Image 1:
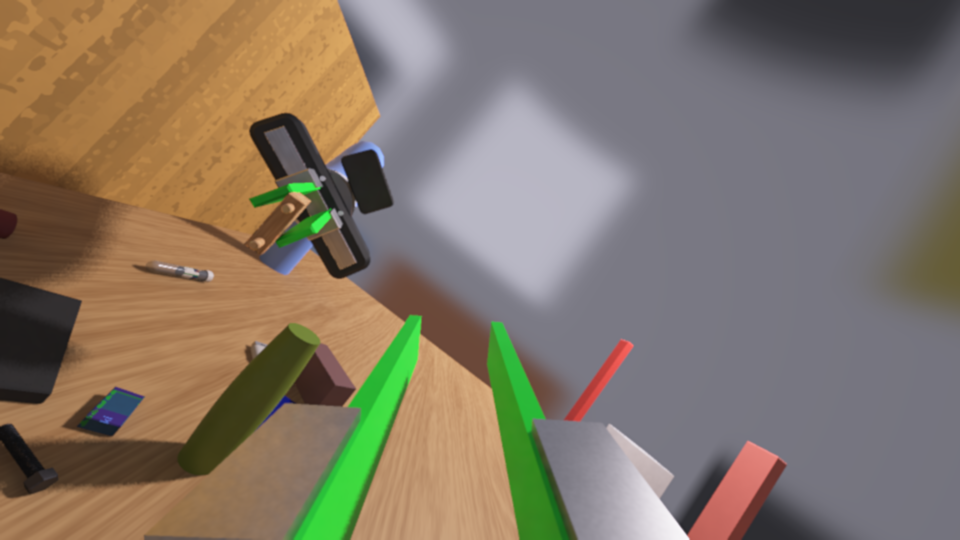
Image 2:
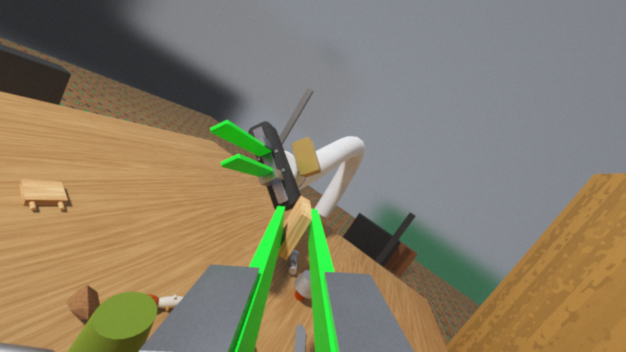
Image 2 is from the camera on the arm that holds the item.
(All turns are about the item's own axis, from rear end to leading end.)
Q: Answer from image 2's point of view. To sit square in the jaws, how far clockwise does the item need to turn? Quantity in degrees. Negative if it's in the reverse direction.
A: -26

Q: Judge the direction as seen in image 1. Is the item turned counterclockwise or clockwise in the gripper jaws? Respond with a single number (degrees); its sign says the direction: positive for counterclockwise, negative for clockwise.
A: 26

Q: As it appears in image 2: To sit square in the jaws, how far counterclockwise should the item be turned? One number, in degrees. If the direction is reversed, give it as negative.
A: 26

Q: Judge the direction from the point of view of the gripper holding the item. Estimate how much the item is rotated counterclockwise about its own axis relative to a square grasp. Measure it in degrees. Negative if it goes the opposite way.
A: -26
